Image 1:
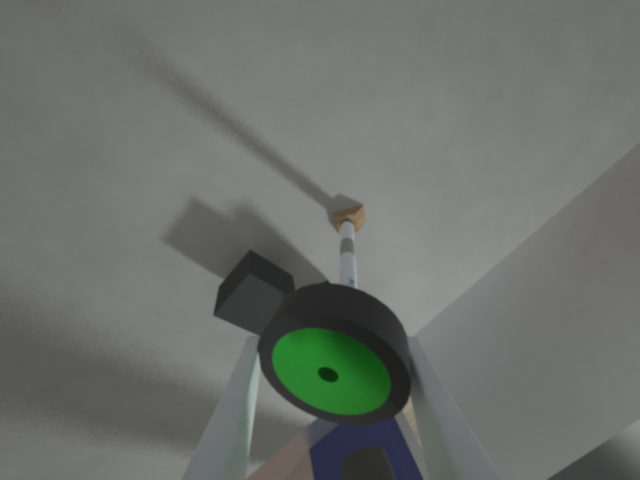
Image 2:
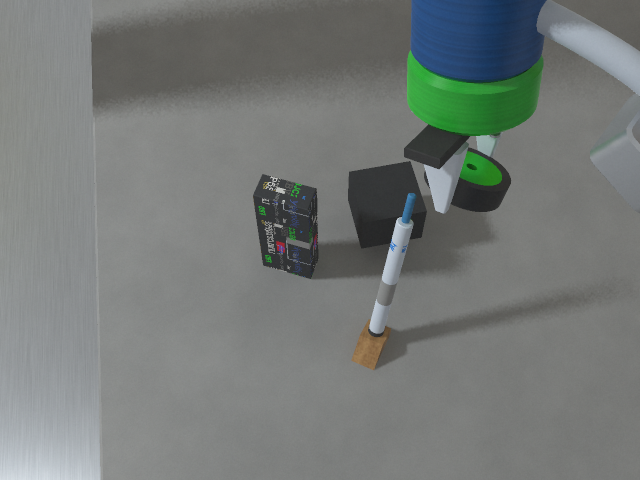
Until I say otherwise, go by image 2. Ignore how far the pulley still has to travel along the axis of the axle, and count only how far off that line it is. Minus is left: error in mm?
24.4 mm

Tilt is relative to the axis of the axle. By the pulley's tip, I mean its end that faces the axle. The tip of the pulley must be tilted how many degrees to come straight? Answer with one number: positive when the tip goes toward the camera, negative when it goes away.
-8°

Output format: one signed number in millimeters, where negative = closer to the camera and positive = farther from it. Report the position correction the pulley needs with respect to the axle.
2.6

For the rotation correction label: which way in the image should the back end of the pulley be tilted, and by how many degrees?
Left, 6°
